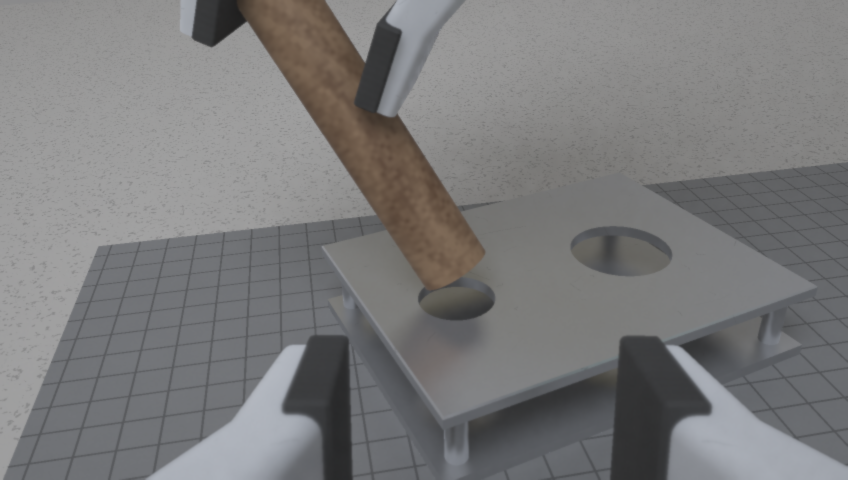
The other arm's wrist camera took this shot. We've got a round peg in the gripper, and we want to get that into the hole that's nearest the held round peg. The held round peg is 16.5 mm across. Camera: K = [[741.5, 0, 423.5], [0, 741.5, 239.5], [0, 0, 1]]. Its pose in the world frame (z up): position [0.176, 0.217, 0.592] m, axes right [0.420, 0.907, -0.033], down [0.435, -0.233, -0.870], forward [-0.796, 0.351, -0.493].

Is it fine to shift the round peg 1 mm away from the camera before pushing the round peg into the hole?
Not yet. That move goes the wrong way. Swing the round peg's top 31° right and 14° toward the camera, pivoting on its lower end. Move the round peg 1 mm toward the camera. Then slide it straight in.
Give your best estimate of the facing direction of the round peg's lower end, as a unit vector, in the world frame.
[0.42, 0.37, -0.83]
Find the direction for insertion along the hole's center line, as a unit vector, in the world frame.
[0.00, 0.00, -1.00]
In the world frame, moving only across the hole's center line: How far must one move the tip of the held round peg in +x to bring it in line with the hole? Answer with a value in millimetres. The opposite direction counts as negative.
1
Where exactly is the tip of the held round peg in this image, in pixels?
(455, 269)
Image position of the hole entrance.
(456, 297)
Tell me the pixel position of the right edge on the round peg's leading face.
(485, 251)
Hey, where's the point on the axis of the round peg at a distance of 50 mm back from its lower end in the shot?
(334, 84)
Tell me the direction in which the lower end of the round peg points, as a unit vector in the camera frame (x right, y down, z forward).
[0.54, 0.82, 0.21]
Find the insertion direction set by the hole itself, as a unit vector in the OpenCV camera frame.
[0.03, 0.87, 0.49]
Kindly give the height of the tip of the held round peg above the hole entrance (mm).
8 mm
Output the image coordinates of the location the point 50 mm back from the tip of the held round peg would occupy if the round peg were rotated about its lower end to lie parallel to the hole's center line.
(452, 56)
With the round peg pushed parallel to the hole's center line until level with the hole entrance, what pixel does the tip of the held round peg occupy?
(455, 296)
